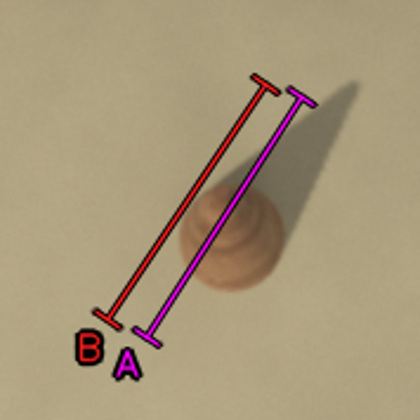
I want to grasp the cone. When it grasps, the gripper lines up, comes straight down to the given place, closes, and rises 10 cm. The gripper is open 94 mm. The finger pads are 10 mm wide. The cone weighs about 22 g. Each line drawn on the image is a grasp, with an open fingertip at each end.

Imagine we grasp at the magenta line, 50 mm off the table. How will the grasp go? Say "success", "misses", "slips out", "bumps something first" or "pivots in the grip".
success
